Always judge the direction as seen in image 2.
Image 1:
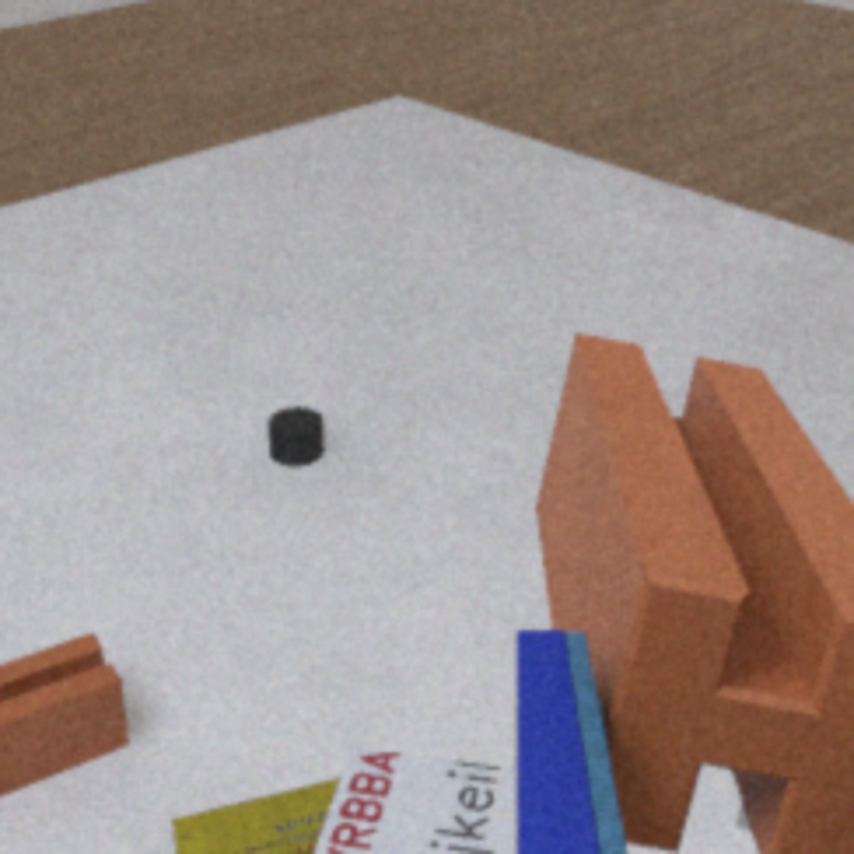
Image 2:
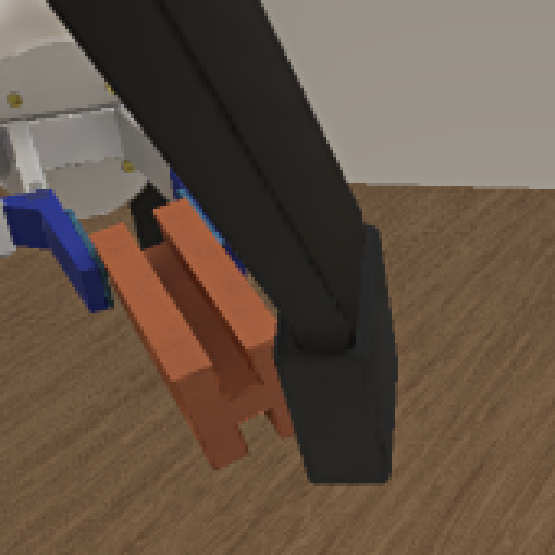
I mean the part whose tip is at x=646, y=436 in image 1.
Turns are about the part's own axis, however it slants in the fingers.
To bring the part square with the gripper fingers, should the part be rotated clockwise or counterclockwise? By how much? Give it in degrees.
11.4° clockwise
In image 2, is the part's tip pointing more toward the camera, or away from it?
Toward
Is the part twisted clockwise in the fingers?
No
